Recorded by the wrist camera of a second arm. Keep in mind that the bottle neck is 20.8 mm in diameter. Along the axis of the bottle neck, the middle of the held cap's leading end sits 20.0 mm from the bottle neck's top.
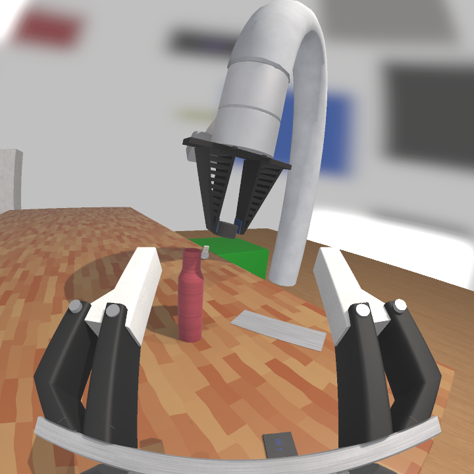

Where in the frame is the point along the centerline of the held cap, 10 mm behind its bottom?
(226, 226)

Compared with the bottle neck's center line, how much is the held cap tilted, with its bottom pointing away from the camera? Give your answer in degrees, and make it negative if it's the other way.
-4

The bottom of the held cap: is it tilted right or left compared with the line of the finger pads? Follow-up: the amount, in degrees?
Left, 6°

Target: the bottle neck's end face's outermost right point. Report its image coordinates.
(201, 250)

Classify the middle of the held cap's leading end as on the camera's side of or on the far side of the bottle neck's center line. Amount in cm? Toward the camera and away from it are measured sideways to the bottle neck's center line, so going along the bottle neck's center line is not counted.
Can't tell exactly from this view: probably between 2.1 cm to the camera's side and 0.3 cm to the camera's side. A closer look or another angle would help.

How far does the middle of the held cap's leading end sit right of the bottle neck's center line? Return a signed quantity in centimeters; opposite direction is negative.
3.3

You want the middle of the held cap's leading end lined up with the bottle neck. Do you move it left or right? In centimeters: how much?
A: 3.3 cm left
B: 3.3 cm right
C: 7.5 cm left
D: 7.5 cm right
A

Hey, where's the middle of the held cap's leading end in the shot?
(223, 235)

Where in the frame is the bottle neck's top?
(192, 250)

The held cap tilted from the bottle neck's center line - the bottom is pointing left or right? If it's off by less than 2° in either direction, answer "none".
Left

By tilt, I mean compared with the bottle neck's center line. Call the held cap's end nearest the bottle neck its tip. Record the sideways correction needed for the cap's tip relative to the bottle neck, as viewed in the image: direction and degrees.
Right, 10°

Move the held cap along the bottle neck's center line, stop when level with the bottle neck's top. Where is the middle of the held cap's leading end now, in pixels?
(222, 253)

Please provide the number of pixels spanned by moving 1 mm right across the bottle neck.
0.9

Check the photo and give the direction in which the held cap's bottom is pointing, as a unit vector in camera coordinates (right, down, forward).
[-0.25, 0.96, 0.11]
